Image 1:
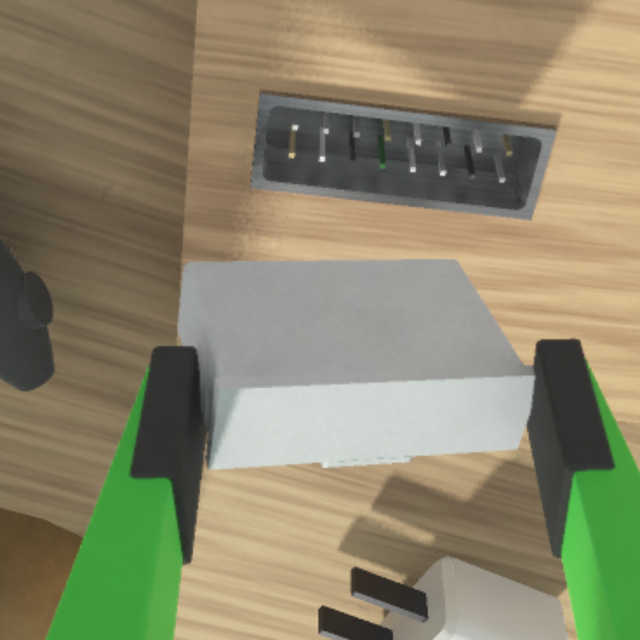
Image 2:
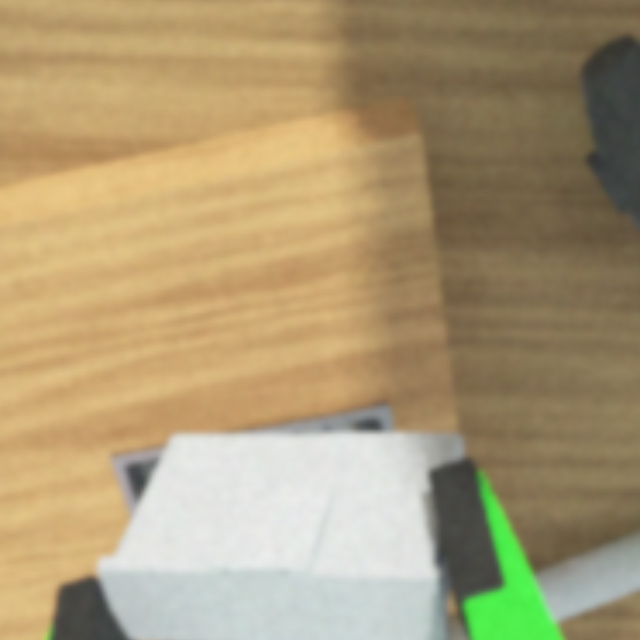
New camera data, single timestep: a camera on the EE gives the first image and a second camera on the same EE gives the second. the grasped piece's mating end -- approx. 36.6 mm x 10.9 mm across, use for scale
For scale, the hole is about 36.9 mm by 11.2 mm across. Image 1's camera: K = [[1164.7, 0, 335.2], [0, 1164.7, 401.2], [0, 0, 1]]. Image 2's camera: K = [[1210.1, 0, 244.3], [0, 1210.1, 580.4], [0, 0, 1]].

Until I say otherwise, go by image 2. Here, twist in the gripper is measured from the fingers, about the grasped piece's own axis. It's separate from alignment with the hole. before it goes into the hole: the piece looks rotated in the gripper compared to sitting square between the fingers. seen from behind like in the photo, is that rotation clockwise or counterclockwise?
clockwise
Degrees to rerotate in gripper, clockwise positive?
-11°
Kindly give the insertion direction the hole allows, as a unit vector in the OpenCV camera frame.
[-0.01, -0.64, 0.77]
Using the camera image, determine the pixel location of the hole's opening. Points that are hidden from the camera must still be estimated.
(258, 472)
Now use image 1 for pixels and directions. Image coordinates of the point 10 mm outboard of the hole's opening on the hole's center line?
(404, 197)
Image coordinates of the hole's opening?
(401, 159)
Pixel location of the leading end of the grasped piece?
(320, 294)
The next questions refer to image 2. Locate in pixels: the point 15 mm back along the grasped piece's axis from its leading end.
(290, 548)
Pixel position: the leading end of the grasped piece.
(316, 468)
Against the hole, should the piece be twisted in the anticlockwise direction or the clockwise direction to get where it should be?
anticlockwise
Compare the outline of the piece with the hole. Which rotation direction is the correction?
Counterclockwise
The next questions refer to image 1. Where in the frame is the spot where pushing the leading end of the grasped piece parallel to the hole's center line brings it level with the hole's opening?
(320, 222)
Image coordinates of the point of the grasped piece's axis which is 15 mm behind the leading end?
(352, 365)
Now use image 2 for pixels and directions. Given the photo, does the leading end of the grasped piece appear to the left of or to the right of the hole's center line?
right
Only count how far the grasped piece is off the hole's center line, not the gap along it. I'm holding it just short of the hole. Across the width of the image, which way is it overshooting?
To the right.
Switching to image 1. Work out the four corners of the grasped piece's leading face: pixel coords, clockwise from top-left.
(183, 260), (459, 257), (441, 325), (176, 333)
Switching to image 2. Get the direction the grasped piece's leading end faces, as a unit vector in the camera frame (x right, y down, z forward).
[0.24, -0.68, 0.69]
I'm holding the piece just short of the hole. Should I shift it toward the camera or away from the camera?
I should shift it away from the camera.
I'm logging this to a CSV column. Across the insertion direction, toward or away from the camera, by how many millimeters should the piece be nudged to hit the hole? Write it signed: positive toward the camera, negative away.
-12.5
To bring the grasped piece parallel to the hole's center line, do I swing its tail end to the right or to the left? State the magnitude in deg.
right, 15 deg
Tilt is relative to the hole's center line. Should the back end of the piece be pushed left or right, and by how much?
Right, 15°
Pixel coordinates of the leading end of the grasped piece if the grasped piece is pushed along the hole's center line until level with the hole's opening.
(309, 393)
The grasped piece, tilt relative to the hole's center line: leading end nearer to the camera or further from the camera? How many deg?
nearer, 3 deg
